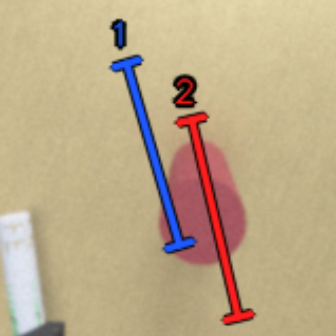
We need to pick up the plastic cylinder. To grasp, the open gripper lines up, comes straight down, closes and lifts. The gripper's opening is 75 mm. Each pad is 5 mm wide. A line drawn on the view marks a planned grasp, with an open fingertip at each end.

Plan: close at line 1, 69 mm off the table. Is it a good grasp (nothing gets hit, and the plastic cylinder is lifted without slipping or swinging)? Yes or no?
No
